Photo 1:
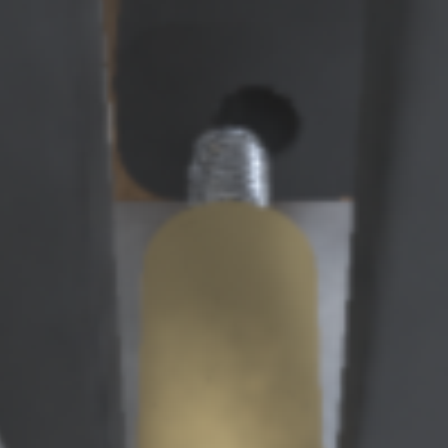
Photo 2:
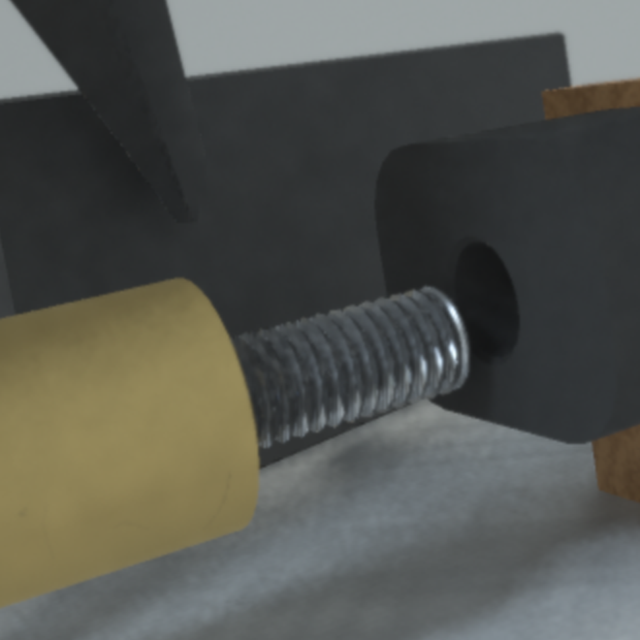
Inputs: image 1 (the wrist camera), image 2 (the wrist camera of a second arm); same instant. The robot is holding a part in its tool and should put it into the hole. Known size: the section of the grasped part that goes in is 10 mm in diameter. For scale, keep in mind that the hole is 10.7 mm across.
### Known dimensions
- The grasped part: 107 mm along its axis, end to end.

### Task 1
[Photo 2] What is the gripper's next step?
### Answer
Shift the part 2.3 mm up in the image and 4.1 mm toward the camera. Then slide it straight in.
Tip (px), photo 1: (229, 158)
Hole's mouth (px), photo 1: (256, 126)
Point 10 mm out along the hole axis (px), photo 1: (257, 173)
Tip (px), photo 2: (443, 337)
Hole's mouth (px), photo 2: (481, 301)
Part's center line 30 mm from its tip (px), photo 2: (121, 427)
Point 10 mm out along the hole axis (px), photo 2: (384, 326)
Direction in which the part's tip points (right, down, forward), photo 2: [0.82, -0.18, 0.54]
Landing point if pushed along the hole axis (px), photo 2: (466, 331)
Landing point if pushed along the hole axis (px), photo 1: (229, 147)
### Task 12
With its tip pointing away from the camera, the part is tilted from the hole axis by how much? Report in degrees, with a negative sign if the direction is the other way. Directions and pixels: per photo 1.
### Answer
0
